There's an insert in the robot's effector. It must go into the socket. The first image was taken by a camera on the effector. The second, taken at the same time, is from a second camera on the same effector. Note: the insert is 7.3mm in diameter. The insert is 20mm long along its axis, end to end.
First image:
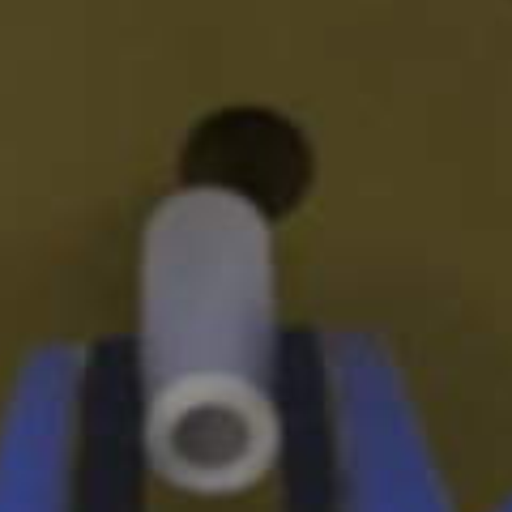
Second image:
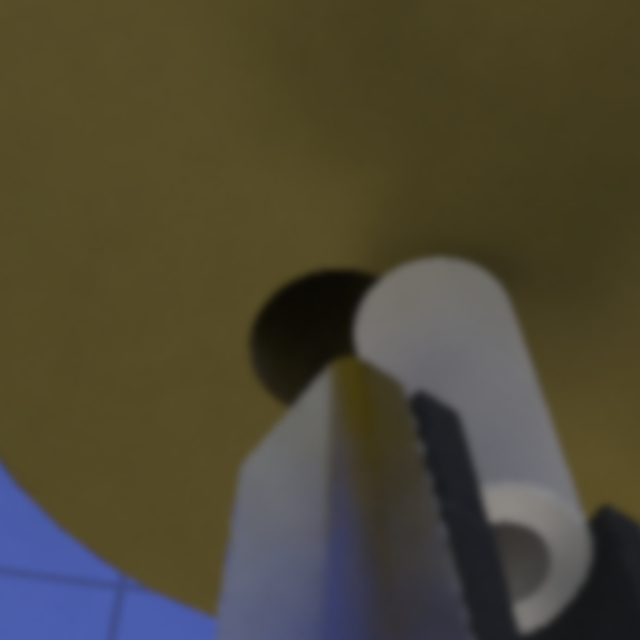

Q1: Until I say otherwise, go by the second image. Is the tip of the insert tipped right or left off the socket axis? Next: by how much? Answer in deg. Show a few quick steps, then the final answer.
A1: Tip at (434, 328)
10 mm back along its center line: (462, 434)
If it were straight, that would be at (463, 436)
The difference has a component of 0.9 px left
At about 24.04 px/mm, that's 0.9 / 24.04 = 0.0 mm
Its rear end leans asin(0.0 / 10) = 0° that way
Final answer: 0°
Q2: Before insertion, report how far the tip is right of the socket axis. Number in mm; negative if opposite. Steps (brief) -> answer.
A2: Tip at (434, 328), socket at (334, 343)
Gap along the axis ≈ 1.8 mm
Pushed straight in, it lands at (429, 311)
Its miss has a component of 99.9 px right
Scale that way ≈ 21.43 px/mm
Offset = 99.9 / 21.43 = 4.7 mm
Final answer: 4.7
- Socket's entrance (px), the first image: (246, 167)
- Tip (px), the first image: (206, 243)
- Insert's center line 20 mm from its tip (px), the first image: (211, 434)
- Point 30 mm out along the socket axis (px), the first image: (255, 456)
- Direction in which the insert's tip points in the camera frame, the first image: [-0.20, -0.49, 0.85]
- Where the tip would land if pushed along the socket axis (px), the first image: (206, 228)
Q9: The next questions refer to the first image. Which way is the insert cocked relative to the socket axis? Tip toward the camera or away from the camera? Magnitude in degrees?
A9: 0°
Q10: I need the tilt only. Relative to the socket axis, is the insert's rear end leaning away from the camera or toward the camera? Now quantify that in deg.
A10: 0°
